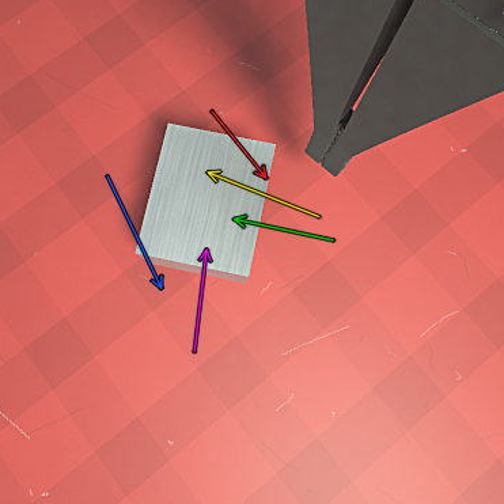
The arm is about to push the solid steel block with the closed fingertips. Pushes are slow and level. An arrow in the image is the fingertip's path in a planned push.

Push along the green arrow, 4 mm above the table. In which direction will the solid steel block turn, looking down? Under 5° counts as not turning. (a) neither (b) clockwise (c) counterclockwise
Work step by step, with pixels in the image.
The push goes from (333, 240) to (234, 219).
In the image, it goes mostly left.
The center of mass is at (209, 207). Projected to the push's height, it's at (210, 214).
The push's line passes through the center of mass.
Pushing left, through the center of mass, slides it with almost no turn.
Answer: a
